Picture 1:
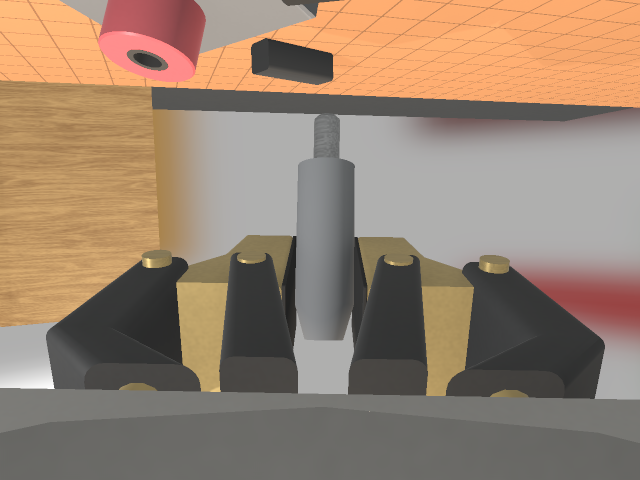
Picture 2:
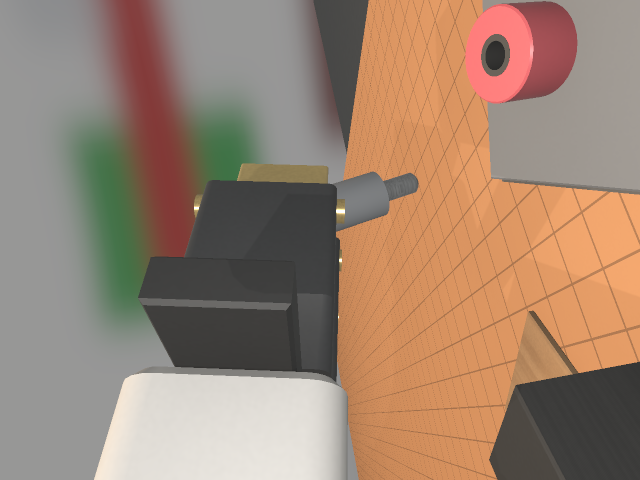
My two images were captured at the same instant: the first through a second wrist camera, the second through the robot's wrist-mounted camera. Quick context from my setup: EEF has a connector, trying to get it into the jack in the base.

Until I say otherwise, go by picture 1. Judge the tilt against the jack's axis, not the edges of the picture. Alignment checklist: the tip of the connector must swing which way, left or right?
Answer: right

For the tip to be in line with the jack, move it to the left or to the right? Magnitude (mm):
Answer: Left, 38.5 mm

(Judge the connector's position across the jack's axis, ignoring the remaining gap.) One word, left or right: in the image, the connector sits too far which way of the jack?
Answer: right

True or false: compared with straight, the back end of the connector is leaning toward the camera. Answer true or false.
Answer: true

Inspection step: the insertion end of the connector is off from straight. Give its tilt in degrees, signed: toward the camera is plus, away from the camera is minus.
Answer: -2.1°
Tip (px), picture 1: (327, 116)
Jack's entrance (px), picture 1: (147, 60)
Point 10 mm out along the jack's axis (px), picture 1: (137, 105)
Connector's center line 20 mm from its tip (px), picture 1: (325, 208)
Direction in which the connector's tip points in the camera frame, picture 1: [0.02, -0.99, 0.15]
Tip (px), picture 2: (414, 181)
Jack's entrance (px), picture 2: (495, 55)
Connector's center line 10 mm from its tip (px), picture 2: (381, 192)
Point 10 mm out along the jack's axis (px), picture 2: (456, 59)
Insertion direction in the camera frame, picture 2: [0.91, -0.22, 0.36]
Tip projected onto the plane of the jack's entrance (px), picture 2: (428, 179)
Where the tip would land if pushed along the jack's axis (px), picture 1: (330, 98)

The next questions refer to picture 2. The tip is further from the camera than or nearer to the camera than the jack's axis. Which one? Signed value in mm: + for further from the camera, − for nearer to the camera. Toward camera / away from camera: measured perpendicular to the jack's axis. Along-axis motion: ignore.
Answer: 29.1
